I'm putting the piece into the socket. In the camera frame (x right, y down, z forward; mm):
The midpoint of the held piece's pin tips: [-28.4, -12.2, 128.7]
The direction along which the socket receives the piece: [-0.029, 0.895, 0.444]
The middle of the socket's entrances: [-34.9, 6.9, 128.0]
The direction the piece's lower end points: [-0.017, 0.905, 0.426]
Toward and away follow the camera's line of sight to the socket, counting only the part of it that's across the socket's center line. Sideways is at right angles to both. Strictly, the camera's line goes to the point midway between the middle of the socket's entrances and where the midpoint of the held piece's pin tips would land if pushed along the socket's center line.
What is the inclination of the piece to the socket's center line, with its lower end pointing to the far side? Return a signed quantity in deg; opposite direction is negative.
-1
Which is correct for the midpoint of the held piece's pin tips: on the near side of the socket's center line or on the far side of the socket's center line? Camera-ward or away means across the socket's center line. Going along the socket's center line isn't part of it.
Far side
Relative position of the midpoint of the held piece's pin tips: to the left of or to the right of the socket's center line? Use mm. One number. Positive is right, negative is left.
8.1
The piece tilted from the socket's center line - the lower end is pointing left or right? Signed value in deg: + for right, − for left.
0
